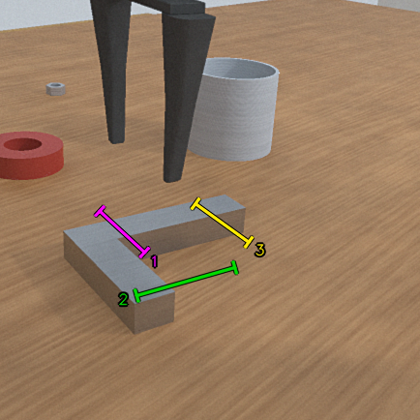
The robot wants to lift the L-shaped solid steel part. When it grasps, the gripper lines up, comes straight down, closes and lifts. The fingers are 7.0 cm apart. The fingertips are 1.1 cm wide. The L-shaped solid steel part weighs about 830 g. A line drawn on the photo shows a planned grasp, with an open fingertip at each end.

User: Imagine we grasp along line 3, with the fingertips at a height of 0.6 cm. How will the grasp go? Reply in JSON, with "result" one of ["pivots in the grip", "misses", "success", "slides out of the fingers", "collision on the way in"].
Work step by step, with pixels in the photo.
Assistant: Open fingertips: [195, 203] and [248, 242]
Way in: clear.
The fingers overlap it by 1.4 cm from their tips.
Width at the pads: 2.5 cm
Once gripped, the pads press on it head-on.
Weight: about 830 g
Center of mass: [147, 248], 7.3 cm horizontally from the middle of where it's gripped
That's more twist than the pads can resist.
Answer: {"result": "pivots in the grip"}
